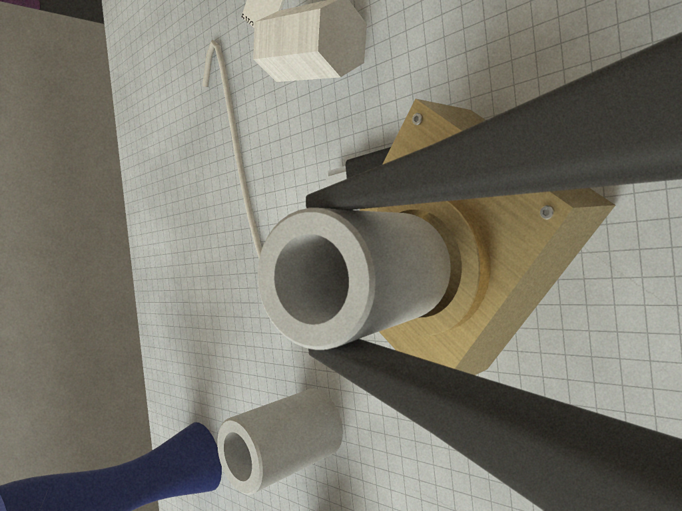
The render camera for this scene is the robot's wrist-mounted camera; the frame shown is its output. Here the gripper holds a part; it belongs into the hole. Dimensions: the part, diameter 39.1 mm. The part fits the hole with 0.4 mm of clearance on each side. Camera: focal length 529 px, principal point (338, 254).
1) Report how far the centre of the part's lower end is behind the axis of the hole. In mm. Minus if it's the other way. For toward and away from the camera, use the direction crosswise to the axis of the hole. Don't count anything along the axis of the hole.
3.5
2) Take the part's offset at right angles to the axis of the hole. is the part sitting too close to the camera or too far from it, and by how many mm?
too far from the camera, 3.5 mm
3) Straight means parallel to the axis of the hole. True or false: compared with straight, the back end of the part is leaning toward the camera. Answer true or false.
true
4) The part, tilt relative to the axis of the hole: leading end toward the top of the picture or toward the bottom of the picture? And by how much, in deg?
1° down
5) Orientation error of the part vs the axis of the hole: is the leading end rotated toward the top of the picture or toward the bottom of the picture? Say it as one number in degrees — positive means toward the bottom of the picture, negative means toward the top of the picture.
1
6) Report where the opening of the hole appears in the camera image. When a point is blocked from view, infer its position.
(414, 263)
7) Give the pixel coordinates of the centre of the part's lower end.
(399, 266)
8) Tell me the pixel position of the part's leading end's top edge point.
(390, 214)
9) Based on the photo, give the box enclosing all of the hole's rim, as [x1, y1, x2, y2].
[373, 209, 461, 317]
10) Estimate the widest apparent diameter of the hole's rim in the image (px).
109
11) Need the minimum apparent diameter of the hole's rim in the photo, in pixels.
87
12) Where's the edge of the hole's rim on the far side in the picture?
(374, 270)
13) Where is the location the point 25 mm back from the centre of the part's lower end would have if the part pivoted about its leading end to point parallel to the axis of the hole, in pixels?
(352, 274)
